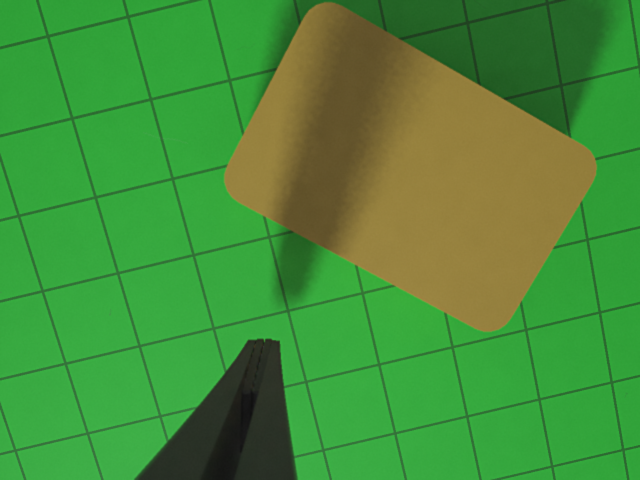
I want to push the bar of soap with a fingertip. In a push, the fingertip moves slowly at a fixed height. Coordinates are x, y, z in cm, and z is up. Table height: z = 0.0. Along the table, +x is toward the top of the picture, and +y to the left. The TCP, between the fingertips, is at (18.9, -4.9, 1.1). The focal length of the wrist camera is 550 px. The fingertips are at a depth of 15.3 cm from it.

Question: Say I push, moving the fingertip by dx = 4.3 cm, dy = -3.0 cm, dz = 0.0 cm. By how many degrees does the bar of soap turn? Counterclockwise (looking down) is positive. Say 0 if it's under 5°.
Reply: 0

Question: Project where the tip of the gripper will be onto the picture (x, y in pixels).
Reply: (373, 208)

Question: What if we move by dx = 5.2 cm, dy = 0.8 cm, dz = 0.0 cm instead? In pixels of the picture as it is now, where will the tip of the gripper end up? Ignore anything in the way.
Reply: (232, 174)

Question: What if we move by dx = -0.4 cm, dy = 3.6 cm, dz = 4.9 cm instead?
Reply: (49, 477)
